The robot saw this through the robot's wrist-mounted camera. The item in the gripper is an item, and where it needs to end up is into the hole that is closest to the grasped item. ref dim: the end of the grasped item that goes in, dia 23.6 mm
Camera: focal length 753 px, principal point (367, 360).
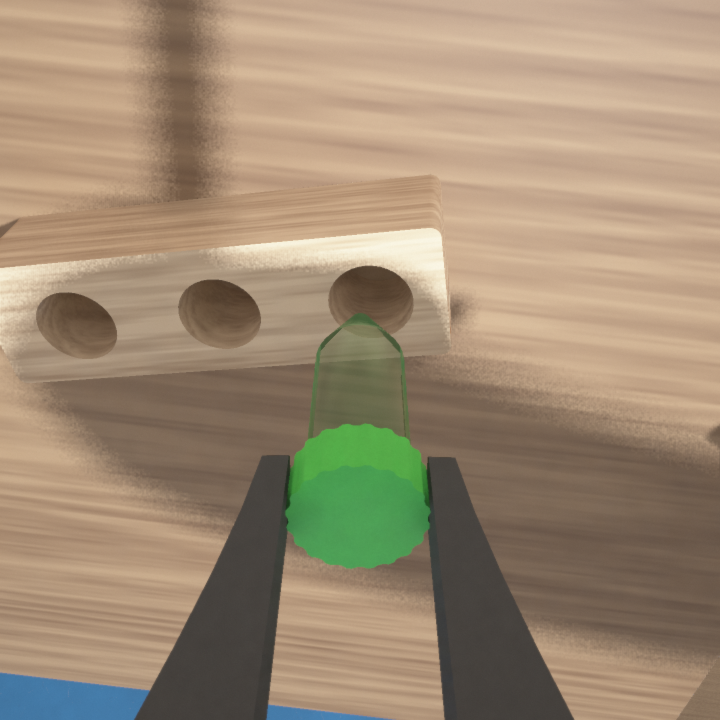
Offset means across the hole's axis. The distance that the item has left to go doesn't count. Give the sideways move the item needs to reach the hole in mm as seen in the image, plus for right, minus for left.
+2 mm
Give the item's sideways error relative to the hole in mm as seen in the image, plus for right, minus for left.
-2 mm
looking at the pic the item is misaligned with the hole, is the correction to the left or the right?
to the right
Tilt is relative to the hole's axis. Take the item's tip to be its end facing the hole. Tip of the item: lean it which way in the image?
Right
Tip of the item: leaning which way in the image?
Left
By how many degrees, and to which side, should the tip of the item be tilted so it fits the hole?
4° to the right
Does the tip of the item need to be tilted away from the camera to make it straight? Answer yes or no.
no
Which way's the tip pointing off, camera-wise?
Away from the camera.
